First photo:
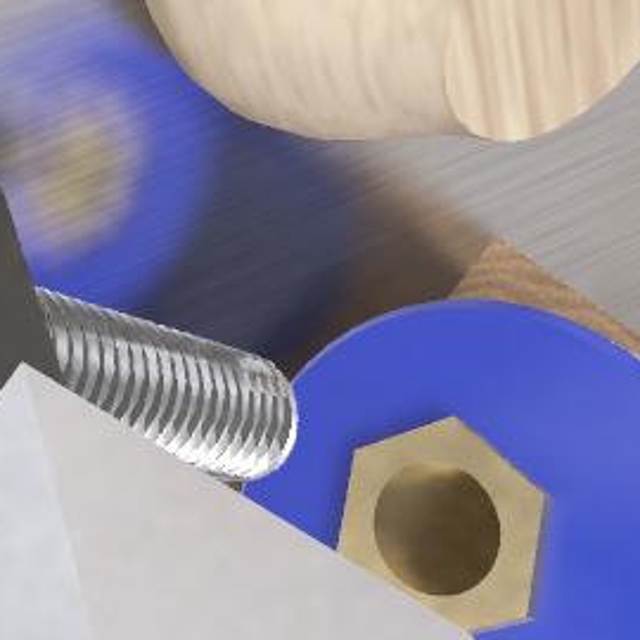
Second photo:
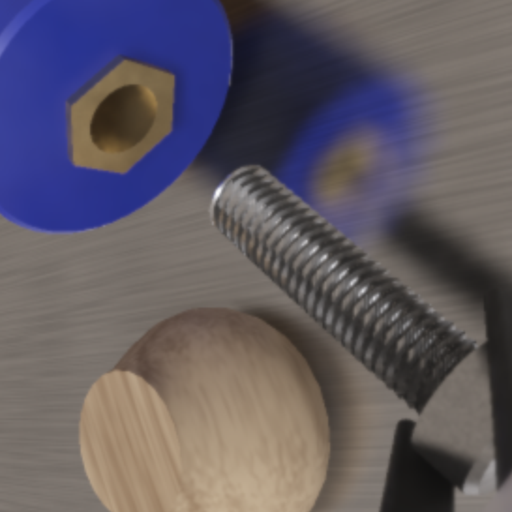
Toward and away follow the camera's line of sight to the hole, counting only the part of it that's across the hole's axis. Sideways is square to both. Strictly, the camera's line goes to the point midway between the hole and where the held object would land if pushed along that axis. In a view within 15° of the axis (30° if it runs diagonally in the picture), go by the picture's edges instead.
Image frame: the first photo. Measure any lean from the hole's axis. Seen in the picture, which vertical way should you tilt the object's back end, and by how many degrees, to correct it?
Up, 3°
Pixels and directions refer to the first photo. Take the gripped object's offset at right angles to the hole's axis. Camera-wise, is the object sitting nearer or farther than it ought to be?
farther
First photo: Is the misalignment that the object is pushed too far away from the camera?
Yes
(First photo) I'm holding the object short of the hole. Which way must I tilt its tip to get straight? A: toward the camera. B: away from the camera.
A
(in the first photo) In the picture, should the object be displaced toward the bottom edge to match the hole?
Yes
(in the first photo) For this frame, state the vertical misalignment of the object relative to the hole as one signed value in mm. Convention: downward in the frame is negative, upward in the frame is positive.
+6 mm
